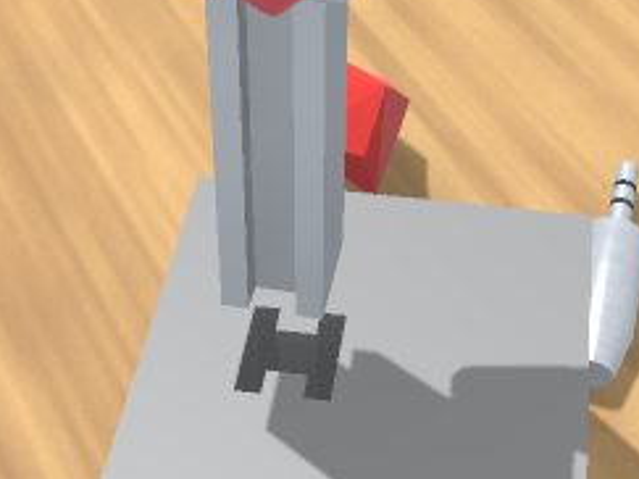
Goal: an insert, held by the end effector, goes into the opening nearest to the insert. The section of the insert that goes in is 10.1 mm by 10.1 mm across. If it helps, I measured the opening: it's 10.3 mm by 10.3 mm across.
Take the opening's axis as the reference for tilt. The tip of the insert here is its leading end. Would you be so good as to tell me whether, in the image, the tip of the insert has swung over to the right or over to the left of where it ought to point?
It has swung 3° over to the left.
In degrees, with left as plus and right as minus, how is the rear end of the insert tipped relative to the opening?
-3°
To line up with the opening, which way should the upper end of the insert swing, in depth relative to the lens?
Toward the lens
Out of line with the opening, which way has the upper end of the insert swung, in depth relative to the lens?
Away from the lens
